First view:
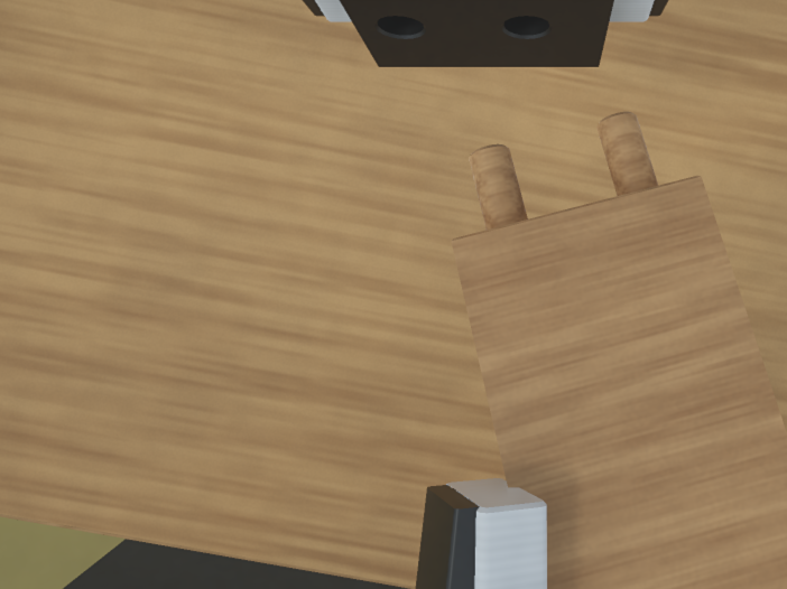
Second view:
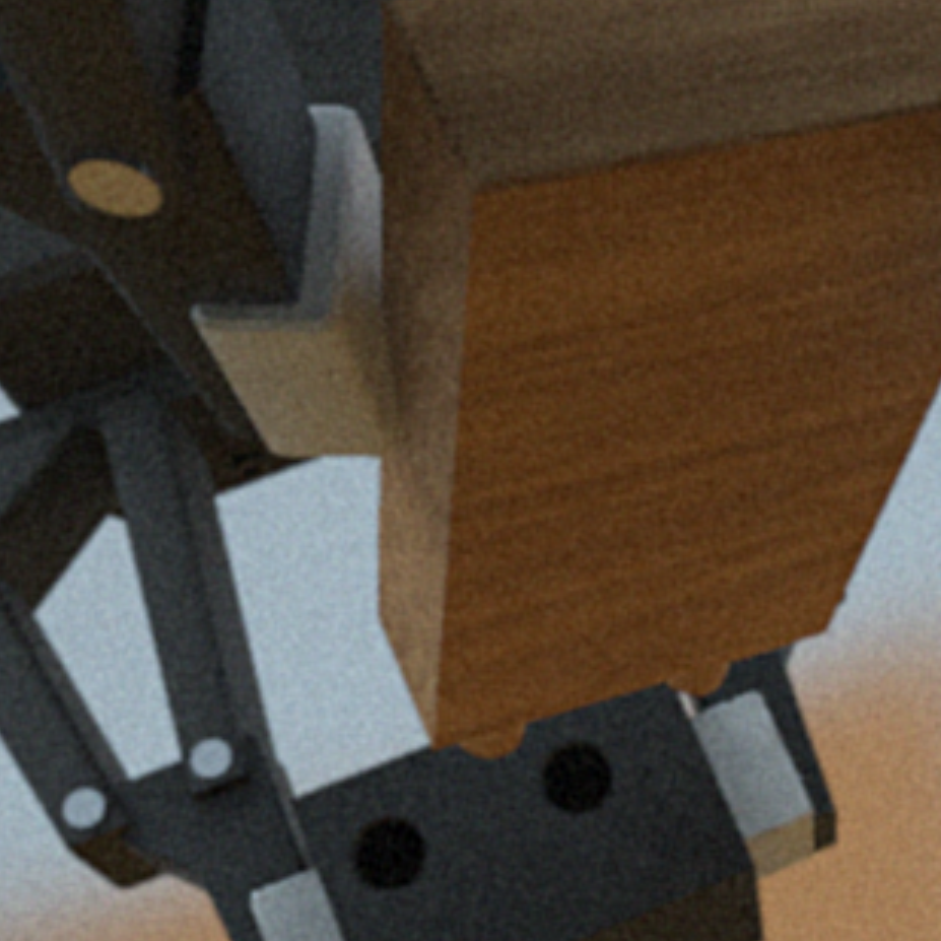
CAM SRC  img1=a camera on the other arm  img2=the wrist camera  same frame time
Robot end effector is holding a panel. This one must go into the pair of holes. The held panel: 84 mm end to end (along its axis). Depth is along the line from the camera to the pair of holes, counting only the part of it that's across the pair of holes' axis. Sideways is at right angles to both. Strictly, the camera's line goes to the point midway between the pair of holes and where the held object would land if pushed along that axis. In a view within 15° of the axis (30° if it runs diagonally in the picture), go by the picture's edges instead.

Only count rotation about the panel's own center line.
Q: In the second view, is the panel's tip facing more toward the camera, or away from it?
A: Away
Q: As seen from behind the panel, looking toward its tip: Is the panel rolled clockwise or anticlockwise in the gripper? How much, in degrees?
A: 26 deg anticlockwise
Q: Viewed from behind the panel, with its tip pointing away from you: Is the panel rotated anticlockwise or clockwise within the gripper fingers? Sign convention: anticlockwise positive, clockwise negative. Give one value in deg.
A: 26
